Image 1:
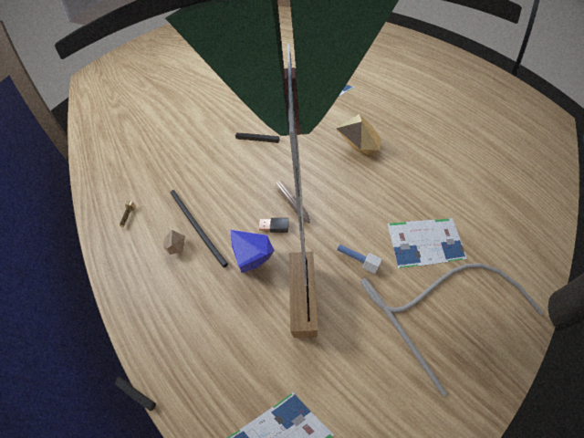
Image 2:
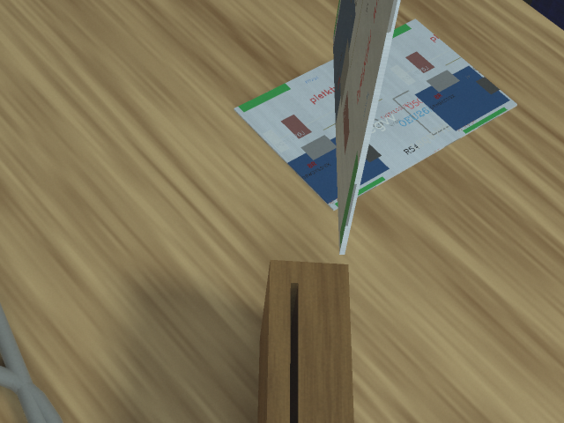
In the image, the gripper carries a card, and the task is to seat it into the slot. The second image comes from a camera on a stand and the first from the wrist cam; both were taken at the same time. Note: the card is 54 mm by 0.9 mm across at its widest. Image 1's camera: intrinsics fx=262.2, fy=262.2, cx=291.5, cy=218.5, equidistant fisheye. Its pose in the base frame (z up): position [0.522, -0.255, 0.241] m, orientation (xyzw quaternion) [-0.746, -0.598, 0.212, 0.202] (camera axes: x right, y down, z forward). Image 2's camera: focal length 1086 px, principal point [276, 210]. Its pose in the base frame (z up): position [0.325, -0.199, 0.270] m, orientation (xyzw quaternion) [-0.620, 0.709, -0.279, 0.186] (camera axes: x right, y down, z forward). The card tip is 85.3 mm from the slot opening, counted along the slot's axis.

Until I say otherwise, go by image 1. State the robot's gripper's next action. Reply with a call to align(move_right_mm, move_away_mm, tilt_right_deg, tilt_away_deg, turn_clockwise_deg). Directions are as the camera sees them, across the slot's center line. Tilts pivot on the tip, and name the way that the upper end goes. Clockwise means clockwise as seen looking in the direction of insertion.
align(0.0, 0.2, 0, 0, 0)
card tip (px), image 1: [303, 235]
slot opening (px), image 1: [307, 288]
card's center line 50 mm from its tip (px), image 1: [297, 165]
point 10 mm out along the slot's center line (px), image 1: [307, 284]
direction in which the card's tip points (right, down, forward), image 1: [0.08, 0.55, 0.83]
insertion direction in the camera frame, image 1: [0.08, 0.55, 0.83]
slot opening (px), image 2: [294, 374]
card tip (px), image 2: [338, 137]
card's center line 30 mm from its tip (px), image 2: [361, 12]
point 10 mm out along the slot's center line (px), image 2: [298, 353]
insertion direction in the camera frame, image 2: [-0.08, 0.63, 0.77]
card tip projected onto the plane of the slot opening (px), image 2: [294, 374]
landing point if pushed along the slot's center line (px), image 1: [307, 288]
